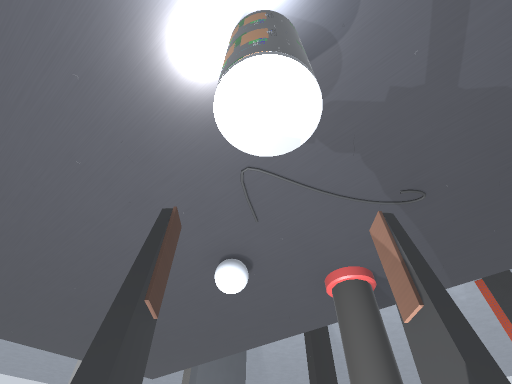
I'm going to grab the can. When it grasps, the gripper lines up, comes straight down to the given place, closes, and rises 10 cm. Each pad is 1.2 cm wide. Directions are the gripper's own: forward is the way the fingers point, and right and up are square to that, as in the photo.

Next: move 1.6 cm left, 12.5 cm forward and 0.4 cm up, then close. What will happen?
A finger hits the can on the way in.

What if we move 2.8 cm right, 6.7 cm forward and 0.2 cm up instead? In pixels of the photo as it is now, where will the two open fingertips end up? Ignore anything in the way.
(251, 128) and (387, 132)

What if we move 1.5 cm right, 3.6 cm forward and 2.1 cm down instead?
(226, 194) and (368, 197)

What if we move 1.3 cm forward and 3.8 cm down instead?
(196, 248) and (344, 250)

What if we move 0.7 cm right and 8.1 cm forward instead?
(217, 119) and (343, 122)
